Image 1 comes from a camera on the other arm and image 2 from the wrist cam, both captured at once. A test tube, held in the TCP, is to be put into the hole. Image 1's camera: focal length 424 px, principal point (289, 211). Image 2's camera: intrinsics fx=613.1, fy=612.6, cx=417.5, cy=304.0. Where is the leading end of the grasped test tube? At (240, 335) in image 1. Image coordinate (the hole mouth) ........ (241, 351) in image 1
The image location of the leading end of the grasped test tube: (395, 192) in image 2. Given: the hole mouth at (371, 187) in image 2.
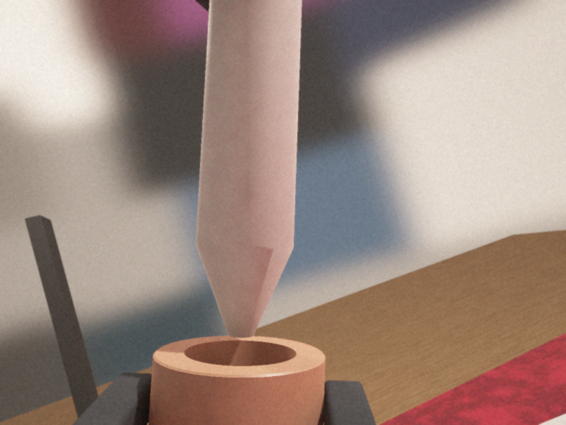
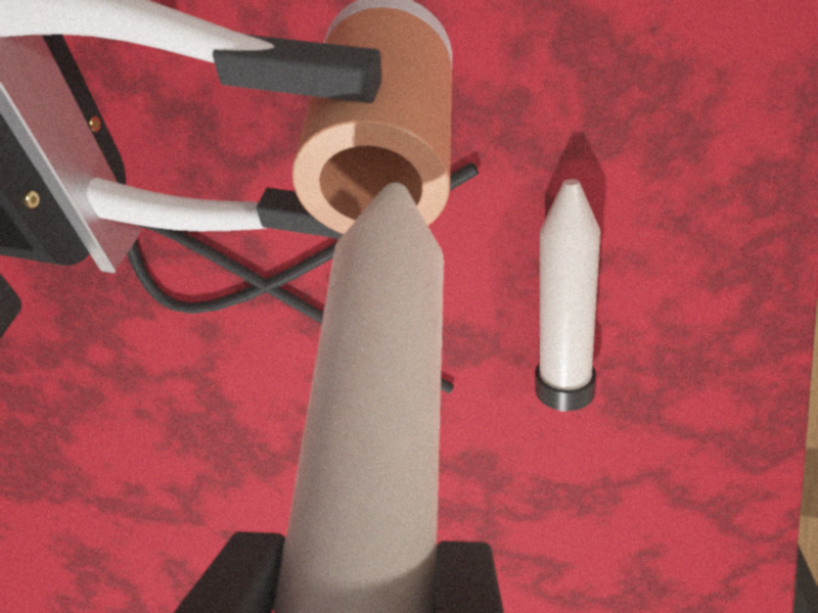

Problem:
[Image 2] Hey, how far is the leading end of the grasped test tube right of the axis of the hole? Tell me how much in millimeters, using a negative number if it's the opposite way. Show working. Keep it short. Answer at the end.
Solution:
Tip at (395, 192), hole at (371, 187)
Gap along the axis ≈ 2.6 mm
Pushed straight in, it lands at (396, 185)
Its miss has a component of 24.6 px right
Scale that way ≈ 3.84 px/mm
Offset = 24.6 / 3.84 = 6.4 mm
=> 6.4
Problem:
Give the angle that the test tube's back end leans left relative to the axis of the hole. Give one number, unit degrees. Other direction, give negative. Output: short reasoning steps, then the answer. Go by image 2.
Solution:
Tip at (395, 192)
50 mm back along its center line: (379, 356)
If it were straight, that would be at (379, 356)
The difference has a component of 0.0 px right
At about 4.8 px/mm, that's 0.0 / 4.8 = 0.0 mm
Its back end leans asin(0.0 / 50) = 0° that way
=> 0
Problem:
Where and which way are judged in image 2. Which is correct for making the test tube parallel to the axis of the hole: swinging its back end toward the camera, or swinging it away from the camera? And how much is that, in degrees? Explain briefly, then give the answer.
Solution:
Tip at (395, 192)
50 mm back along its center line: (379, 356)
If it were straight, that would be at (379, 356)
The difference has a component of 0.0 px toward the camera
At about 2.54 px/mm, that's 0.0 / 2.54 = 0.0 mm
Its back end leans asin(0.0 / 50) = 0° that way
=> 0°
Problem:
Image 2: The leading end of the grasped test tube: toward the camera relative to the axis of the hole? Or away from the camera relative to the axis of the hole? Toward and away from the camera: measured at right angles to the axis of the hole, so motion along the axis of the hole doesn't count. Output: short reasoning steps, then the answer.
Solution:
Image 2: tip at (395, 192), hole at (371, 187)
Image 1: tip at (240, 335), hole at (241, 351)
Let g be the gap along the axis, d the offset away from image 2's camera, and s the offset to the right in image 2
s ≈ 6.4 mm
In image 2 it looks 0.4 mm out along the axis: 0.68 g + 0.73 d - 0.02 s = 0.4
In image 1 it looks 4.0 mm out along the axis: 0.98 g - 0.05 d + 0.21 s = 4.0
Solving: g = 2.6 mm, d = -1.7 mm
=> toward
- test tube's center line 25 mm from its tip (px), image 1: (245, 239)
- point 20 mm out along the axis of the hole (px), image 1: (244, 269)
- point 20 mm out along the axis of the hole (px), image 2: (363, 243)
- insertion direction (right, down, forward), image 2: [0.04, -0.80, 0.60]
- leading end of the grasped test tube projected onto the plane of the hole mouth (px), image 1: (240, 345)
